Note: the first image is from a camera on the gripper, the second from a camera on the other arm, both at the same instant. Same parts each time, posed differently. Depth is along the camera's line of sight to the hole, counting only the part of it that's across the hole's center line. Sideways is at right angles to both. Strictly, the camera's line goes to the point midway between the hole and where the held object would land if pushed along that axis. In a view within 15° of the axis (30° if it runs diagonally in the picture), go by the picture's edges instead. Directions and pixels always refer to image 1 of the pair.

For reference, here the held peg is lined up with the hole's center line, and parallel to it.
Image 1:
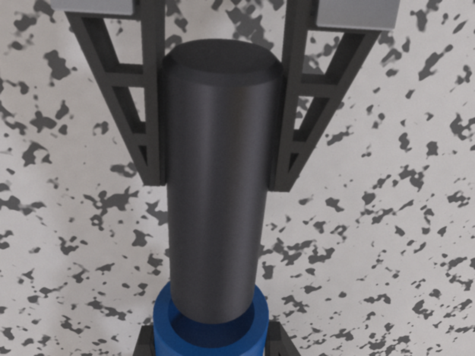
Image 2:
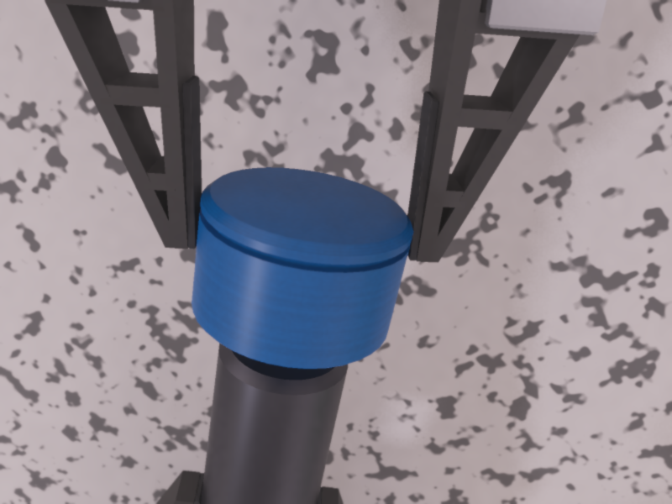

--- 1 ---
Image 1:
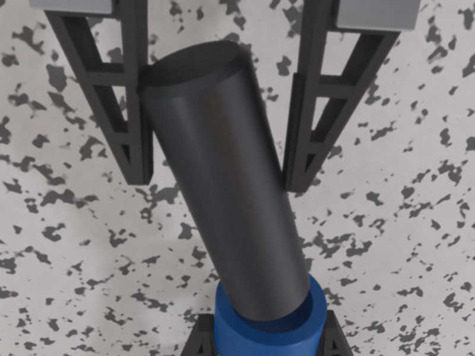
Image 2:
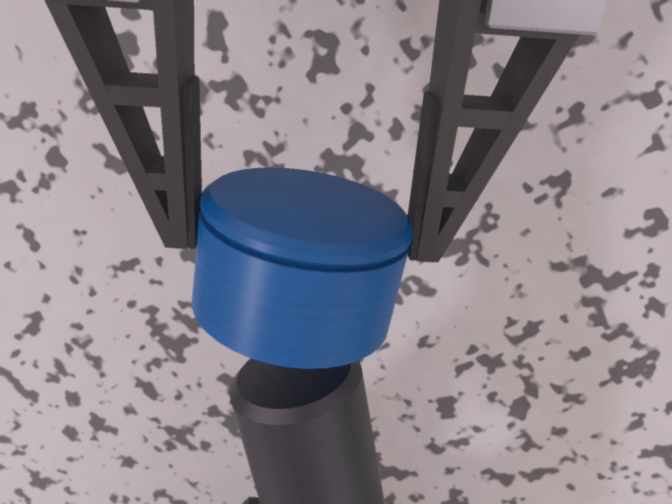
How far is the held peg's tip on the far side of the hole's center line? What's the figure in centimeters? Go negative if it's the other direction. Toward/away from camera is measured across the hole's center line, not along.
-0.59
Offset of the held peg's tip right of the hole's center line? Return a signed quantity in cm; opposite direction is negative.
-0.11
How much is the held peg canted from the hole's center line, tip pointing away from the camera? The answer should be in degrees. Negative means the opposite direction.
5
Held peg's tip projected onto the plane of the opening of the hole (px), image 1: (266, 309)

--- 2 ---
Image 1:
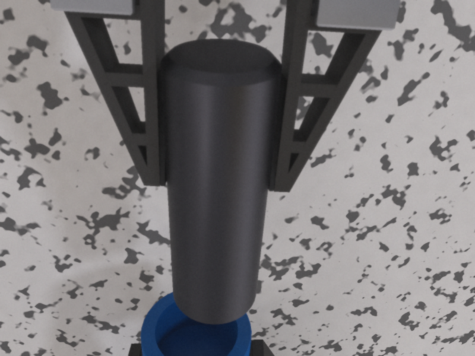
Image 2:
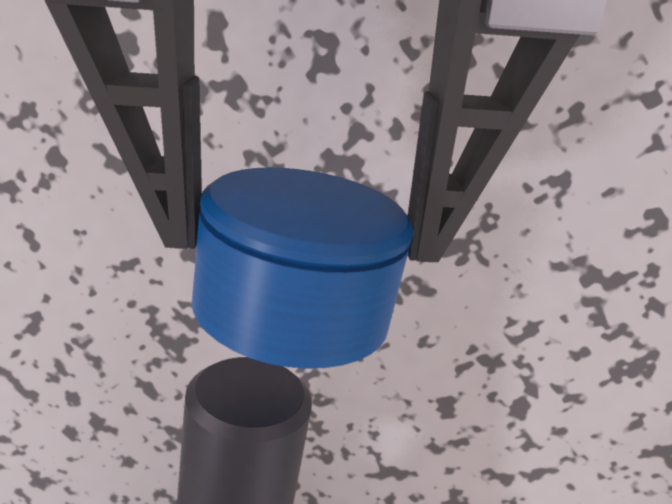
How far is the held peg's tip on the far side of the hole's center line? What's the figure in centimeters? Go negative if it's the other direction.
-0.08
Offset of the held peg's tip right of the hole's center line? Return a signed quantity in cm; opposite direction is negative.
0.59
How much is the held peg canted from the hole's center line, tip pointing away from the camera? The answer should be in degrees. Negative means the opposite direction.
0
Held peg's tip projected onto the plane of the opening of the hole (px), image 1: (212, 331)

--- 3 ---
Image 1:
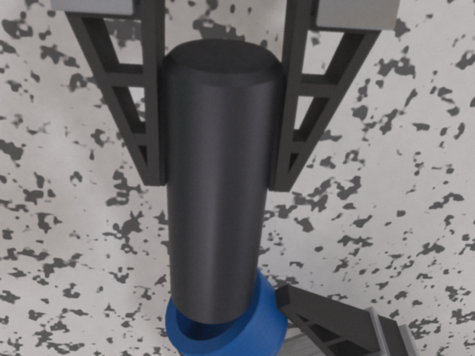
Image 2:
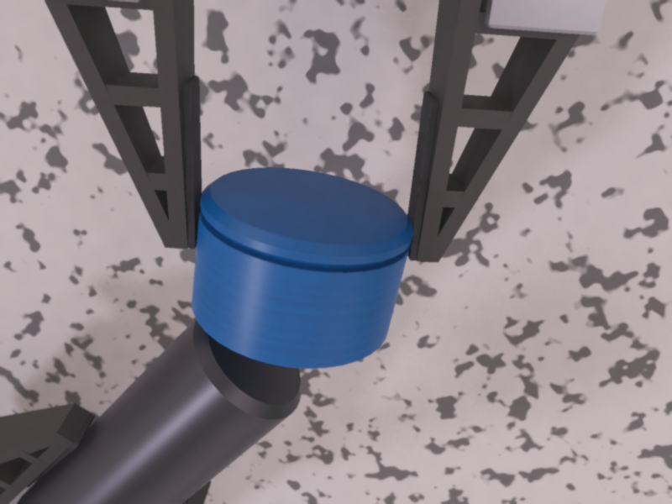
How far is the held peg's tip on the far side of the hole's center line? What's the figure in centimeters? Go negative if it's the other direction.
-0.69
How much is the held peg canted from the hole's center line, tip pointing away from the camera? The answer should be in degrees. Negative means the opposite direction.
16
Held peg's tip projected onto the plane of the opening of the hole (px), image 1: (225, 305)

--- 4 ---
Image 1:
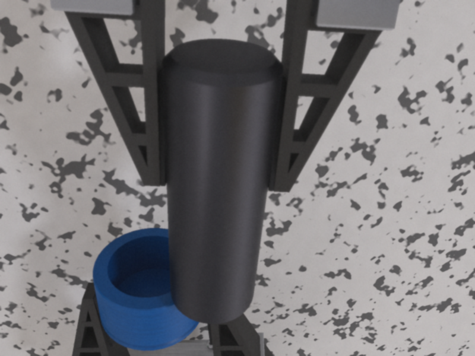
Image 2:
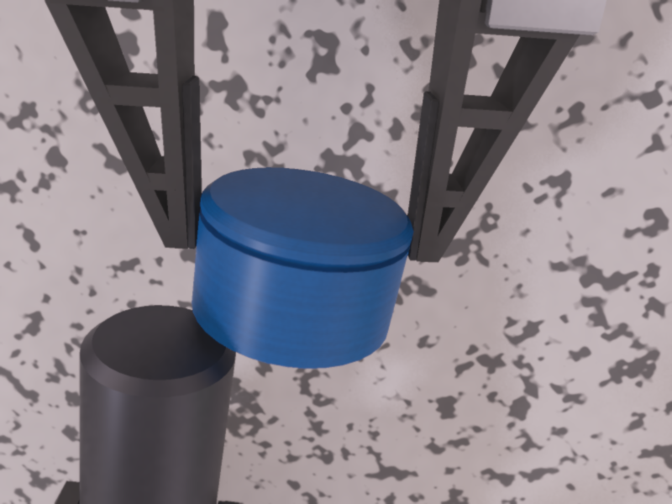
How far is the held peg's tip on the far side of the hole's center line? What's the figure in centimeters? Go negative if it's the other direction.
-1.62
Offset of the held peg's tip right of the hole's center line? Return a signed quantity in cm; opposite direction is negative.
2.13
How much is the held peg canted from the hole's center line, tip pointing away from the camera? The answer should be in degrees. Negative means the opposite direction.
0
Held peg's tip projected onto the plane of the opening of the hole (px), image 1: (212, 296)
